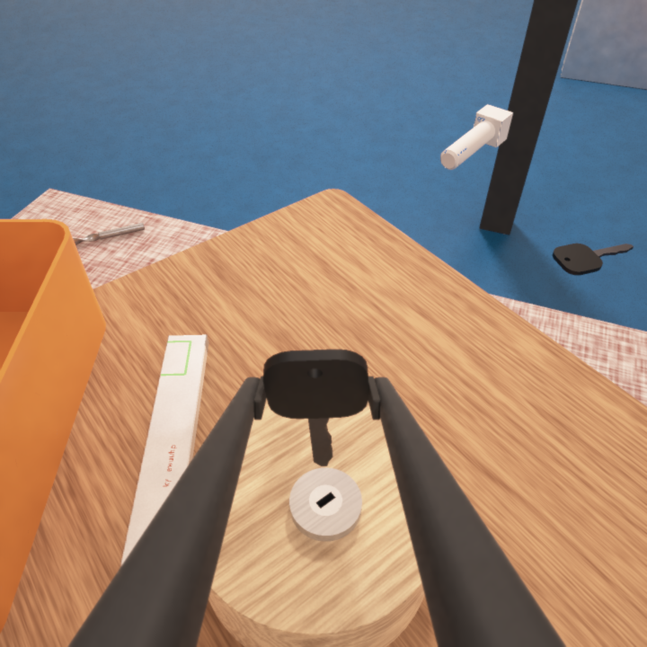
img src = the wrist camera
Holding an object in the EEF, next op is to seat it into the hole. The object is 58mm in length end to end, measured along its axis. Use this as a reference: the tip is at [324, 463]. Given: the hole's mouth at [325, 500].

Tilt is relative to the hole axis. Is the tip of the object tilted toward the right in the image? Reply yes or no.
yes

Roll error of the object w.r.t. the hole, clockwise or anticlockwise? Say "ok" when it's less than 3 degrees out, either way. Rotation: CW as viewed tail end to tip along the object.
Clockwise

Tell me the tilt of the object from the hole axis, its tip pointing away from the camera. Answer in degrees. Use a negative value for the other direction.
3

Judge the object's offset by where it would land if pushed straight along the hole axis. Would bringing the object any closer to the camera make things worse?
Yes

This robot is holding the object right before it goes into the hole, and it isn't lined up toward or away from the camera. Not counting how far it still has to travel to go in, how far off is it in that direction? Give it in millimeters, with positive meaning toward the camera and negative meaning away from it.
+5.7 mm
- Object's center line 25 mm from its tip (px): [320, 423]
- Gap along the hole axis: 37.2 mm
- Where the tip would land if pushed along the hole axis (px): [324, 514]
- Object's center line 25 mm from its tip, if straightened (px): [324, 419]
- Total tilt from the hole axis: 4 degrees
